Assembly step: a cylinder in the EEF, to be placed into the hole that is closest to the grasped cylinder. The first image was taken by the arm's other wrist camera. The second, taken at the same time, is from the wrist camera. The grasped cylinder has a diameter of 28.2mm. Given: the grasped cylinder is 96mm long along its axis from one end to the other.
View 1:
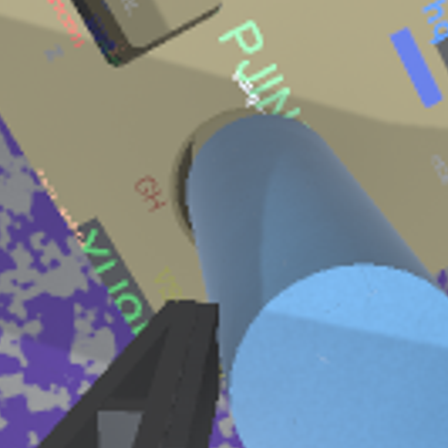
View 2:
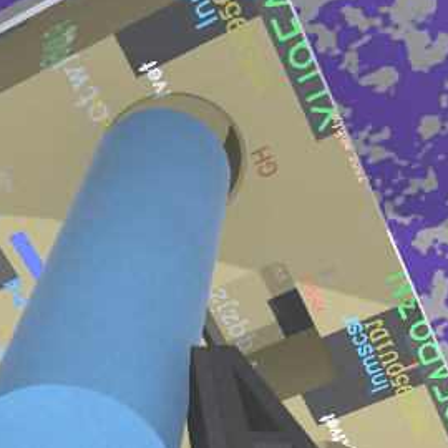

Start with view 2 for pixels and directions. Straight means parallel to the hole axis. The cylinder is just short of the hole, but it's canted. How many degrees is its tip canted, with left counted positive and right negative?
-10°
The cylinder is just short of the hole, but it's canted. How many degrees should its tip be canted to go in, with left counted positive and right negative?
+10°
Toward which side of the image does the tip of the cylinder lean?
Right
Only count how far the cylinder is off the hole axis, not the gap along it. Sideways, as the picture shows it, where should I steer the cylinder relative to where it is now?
Further right
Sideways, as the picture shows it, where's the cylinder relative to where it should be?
Too far left
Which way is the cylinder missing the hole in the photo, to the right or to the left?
It's missing it to the left.
